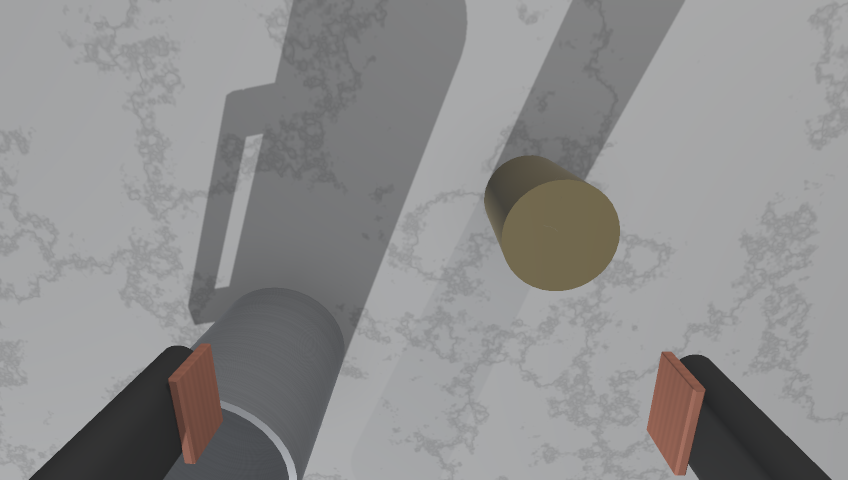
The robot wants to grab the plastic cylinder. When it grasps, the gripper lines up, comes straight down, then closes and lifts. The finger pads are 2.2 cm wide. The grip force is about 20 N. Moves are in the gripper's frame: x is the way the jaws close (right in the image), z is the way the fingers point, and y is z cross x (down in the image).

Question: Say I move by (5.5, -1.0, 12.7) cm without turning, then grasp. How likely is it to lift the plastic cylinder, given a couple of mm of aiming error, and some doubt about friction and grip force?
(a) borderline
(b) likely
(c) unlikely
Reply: b

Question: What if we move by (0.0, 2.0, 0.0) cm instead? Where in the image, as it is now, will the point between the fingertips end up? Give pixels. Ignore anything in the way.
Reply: (432, 453)

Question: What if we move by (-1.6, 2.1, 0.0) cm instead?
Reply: (369, 454)

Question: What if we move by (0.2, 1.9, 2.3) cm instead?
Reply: (439, 393)
